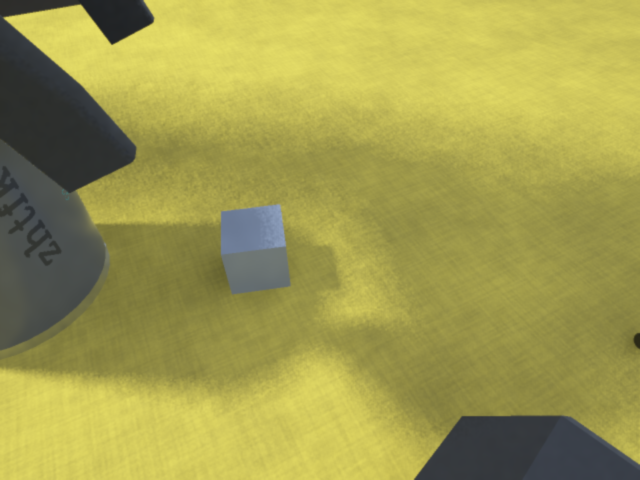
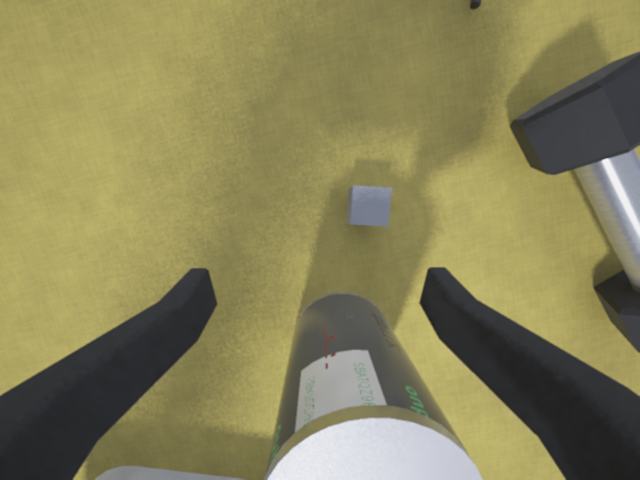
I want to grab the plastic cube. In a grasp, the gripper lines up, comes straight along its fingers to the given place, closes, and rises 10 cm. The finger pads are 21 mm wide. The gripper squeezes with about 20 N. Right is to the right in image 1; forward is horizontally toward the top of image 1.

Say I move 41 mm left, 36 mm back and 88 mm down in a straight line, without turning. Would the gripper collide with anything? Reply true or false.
true
